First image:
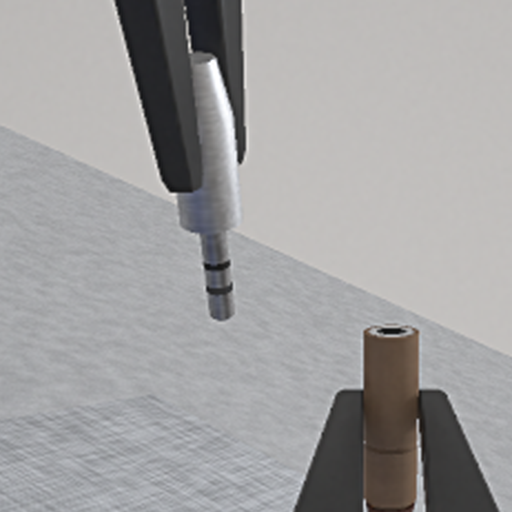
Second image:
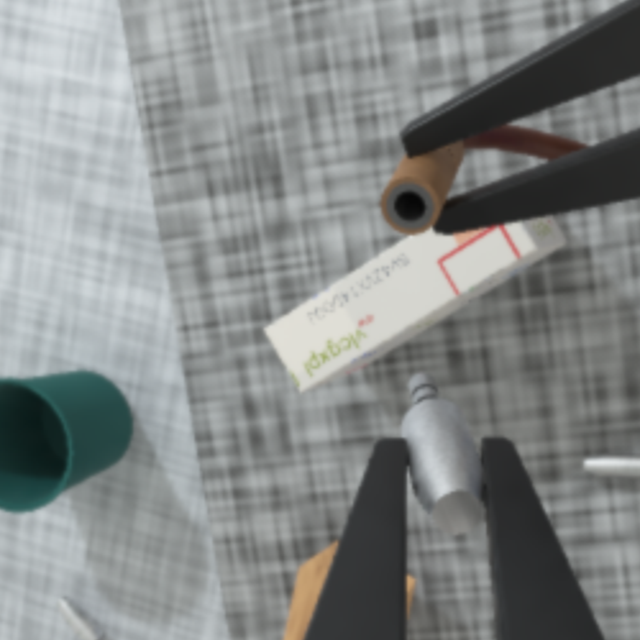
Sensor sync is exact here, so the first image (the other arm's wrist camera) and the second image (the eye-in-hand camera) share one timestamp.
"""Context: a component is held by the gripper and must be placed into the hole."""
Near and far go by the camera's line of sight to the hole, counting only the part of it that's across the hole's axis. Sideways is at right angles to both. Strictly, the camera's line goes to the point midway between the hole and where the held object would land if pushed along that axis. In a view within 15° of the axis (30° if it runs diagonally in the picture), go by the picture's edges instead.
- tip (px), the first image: (222, 317)
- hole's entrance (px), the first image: (391, 331)
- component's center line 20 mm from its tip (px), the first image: (206, 176)
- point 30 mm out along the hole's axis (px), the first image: (393, 91)
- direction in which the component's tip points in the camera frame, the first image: [0.03, 0.84, 0.55]
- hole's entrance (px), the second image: (410, 206)
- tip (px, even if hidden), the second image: (421, 383)
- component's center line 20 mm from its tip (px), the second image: (440, 451)
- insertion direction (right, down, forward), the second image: [0.16, -0.50, 0.85]
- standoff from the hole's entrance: 0.4 mm
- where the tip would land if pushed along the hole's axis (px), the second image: (422, 382)
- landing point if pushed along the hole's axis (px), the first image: (222, 320)
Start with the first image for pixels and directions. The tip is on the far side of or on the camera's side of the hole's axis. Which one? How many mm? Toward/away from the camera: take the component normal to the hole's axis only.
7.8 mm to the far side
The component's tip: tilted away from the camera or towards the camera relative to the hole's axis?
away
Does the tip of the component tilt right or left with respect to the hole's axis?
right
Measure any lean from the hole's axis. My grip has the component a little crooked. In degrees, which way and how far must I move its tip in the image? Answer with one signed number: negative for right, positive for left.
2.6°
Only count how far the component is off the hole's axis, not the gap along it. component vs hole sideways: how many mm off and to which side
22.3 mm, left
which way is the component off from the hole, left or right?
left
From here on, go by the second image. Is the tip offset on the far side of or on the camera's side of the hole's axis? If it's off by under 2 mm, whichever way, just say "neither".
far side
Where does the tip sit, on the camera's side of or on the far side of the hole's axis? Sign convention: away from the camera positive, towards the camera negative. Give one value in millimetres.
21.5
